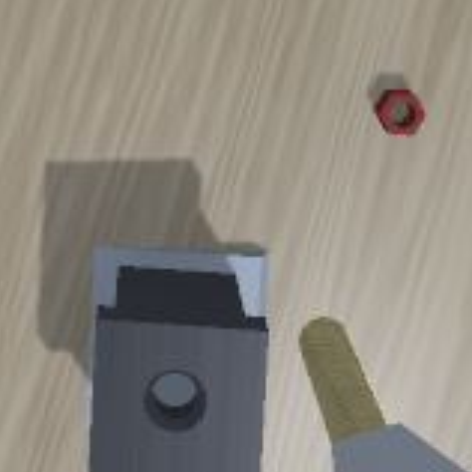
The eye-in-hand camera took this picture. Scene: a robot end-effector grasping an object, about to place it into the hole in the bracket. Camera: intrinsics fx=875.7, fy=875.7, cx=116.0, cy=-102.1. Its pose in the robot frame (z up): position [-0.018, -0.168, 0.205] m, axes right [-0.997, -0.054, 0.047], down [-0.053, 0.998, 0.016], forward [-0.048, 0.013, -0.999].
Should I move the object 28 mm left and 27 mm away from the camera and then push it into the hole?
Yes. It's already straight, so go ahead.
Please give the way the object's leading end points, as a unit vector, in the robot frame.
[-0.08, 0.00, -1.00]
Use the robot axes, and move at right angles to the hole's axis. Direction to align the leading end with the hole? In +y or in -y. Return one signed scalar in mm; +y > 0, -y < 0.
33
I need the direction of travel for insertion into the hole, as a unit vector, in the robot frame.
[-0.08, 0.00, -1.00]
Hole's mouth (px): (175, 400)
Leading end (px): (323, 340)
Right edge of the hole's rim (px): (198, 397)
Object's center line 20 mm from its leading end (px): (353, 417)
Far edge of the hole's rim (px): (179, 423)
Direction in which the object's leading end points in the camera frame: [0.04, -0.01, 1.00]
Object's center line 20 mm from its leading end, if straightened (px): (353, 417)
